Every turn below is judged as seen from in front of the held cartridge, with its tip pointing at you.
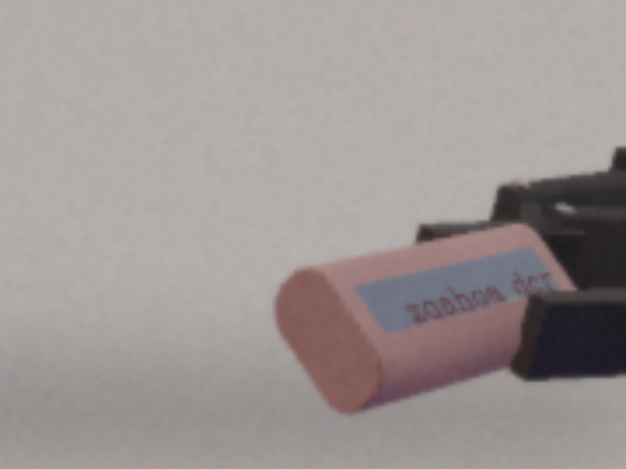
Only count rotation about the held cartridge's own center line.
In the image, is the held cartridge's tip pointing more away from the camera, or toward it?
Toward
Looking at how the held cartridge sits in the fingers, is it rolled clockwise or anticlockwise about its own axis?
Clockwise
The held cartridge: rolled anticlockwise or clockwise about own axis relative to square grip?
Clockwise
